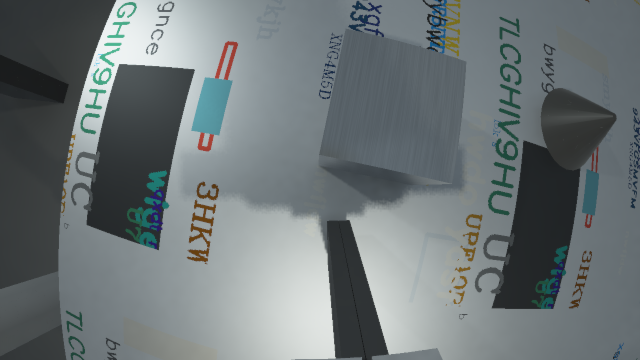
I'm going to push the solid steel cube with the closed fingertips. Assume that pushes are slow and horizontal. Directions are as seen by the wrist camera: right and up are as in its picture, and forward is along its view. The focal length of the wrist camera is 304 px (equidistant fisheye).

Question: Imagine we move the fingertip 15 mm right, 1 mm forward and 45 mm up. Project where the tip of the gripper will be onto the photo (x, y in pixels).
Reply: (369, 149)

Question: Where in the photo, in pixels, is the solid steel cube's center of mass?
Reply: (385, 117)

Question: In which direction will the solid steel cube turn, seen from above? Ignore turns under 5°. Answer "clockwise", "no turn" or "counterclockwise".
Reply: no turn

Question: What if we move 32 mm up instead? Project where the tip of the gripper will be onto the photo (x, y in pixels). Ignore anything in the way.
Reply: (339, 175)

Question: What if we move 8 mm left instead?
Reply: (322, 241)

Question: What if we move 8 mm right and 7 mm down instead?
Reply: (354, 254)
